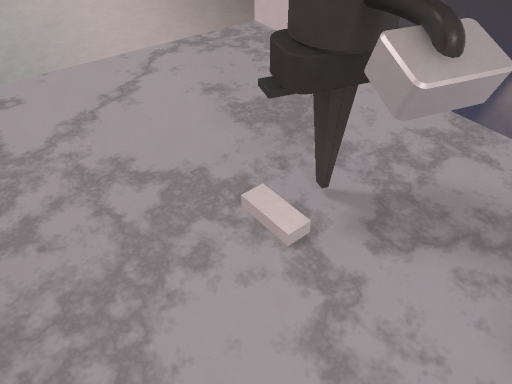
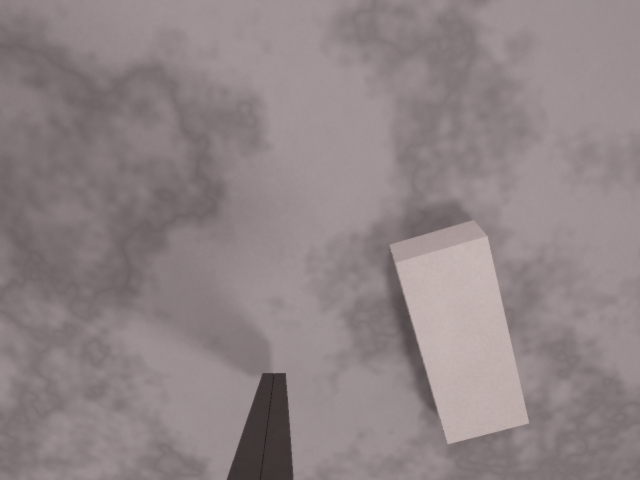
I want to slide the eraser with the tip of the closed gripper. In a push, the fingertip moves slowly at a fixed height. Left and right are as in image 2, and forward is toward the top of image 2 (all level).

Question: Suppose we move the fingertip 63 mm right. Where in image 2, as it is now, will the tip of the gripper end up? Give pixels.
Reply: (491, 385)

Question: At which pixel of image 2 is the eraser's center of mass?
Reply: (460, 335)

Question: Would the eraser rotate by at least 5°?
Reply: Yes

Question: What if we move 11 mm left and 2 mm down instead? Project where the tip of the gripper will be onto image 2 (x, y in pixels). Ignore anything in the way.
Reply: (238, 382)
